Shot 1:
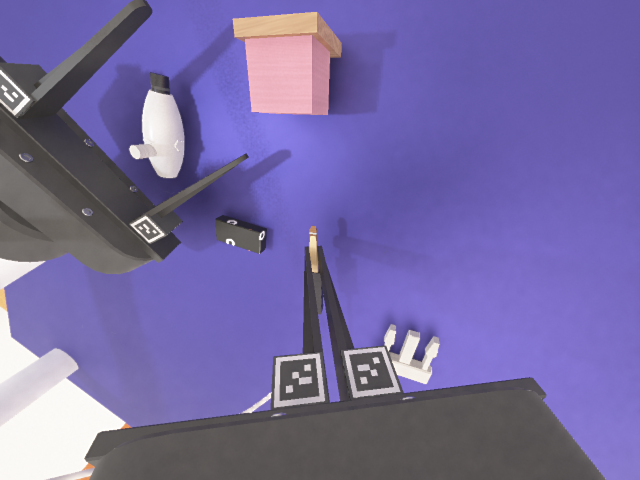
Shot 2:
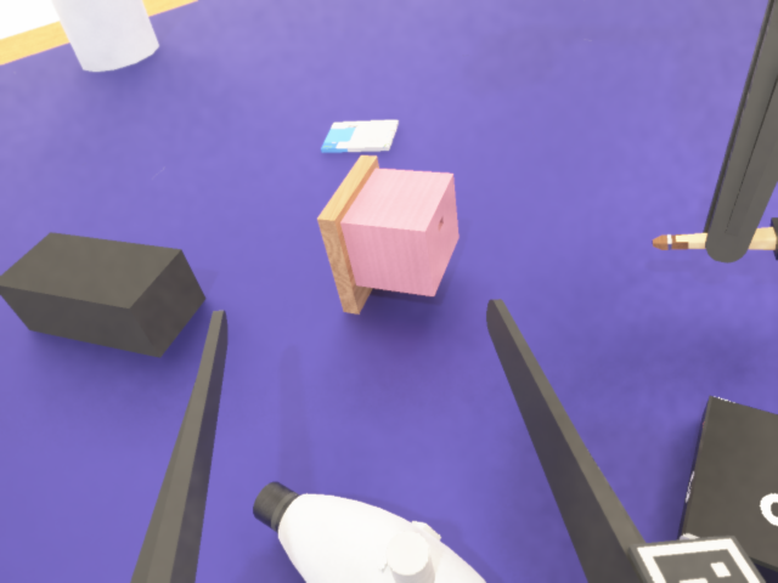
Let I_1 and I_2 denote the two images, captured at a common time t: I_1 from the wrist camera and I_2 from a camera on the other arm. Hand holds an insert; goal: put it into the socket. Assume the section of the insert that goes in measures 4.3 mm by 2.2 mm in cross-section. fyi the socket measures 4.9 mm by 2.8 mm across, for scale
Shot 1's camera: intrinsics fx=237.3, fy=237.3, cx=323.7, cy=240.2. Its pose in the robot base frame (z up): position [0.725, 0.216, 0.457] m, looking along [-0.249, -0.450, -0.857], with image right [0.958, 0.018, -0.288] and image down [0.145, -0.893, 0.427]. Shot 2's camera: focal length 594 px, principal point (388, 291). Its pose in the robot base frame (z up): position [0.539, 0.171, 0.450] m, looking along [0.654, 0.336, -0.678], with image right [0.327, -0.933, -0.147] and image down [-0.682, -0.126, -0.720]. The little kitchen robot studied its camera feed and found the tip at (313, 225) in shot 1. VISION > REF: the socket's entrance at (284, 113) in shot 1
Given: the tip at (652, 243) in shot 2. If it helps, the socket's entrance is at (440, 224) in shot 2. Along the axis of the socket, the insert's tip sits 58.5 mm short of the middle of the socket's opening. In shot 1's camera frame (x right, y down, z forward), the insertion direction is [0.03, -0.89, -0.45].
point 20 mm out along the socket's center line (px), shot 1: (286, 158)
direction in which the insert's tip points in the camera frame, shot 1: [0.00, -0.95, -0.32]
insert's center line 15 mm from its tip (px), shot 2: (712, 240)
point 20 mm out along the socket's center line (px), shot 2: (508, 230)
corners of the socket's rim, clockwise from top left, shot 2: (442, 215), (443, 222), (438, 233), (438, 225)
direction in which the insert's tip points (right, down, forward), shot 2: [-0.92, 0.01, 0.39]
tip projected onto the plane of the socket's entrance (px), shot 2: (453, 223)
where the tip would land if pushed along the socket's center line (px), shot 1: (314, 114)
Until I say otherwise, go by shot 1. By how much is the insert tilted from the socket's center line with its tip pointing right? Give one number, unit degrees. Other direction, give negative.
-1
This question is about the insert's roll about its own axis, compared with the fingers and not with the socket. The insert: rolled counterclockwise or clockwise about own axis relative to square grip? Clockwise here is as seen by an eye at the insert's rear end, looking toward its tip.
counterclockwise
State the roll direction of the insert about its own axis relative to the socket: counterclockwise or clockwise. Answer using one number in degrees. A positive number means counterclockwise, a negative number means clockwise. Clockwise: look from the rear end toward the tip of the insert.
-6
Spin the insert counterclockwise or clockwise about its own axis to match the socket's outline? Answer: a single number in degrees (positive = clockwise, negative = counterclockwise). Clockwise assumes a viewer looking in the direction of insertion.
-6
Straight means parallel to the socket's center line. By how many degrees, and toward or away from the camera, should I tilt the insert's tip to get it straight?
9 degrees, toward the camera.
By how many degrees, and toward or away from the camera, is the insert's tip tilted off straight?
9 degrees, away from the camera.
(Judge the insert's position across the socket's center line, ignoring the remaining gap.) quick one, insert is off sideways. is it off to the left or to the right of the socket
to the right
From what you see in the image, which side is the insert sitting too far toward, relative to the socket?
The right
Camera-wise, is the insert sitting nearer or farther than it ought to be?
farther
